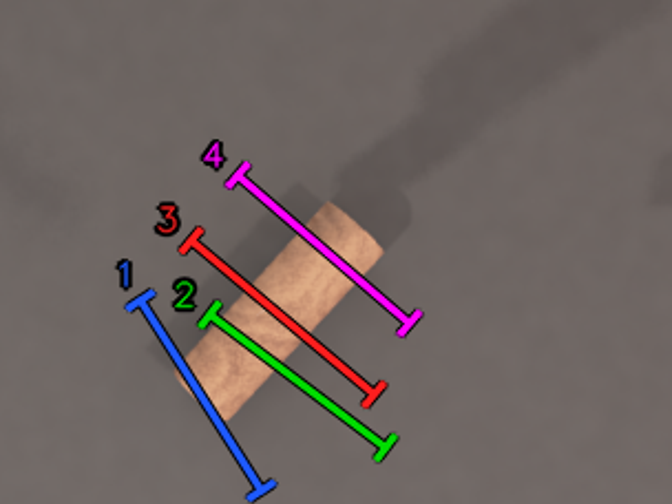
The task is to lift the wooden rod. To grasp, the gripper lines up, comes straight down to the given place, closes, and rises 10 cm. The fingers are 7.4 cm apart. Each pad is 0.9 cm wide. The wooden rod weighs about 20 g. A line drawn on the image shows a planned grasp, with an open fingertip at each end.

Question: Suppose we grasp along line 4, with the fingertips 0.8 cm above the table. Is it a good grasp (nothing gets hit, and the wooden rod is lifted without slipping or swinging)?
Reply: Yes.
